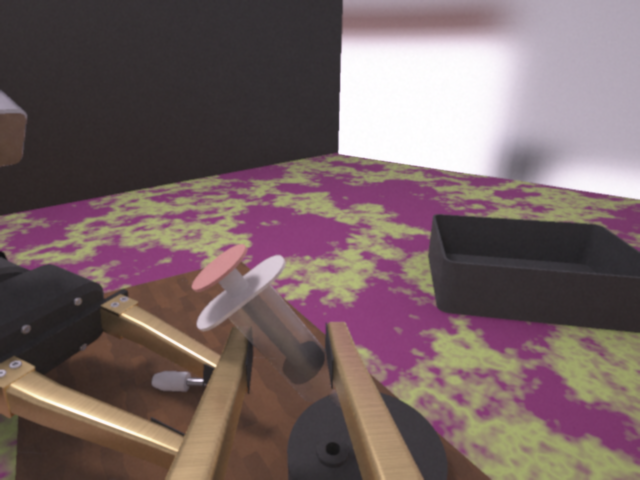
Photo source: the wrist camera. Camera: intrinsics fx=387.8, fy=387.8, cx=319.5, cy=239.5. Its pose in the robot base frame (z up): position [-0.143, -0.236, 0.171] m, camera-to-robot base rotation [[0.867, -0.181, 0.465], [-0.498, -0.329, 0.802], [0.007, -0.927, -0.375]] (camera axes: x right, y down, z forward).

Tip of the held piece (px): (340, 404)
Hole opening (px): (332, 448)
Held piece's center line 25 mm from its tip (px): (314, 374)
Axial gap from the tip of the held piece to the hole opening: 31.1 mm
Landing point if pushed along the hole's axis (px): (339, 447)
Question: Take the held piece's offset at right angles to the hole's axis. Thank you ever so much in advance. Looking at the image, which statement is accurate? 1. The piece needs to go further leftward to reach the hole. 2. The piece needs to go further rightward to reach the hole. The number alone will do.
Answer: 1
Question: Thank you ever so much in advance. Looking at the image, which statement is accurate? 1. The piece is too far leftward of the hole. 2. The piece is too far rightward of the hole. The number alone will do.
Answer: 2
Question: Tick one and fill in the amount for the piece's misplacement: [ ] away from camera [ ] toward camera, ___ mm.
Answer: Away from camera, 1.3 mm
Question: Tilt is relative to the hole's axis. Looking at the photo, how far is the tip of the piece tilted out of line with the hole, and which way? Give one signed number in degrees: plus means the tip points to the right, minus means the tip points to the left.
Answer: 34°
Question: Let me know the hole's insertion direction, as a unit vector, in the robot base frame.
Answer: [0.00, 0.00, -1.00]
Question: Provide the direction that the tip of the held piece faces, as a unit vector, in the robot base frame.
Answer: [0.51, -0.24, -0.83]
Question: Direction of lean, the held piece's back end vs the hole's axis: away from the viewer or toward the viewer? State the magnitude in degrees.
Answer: Toward, 6°
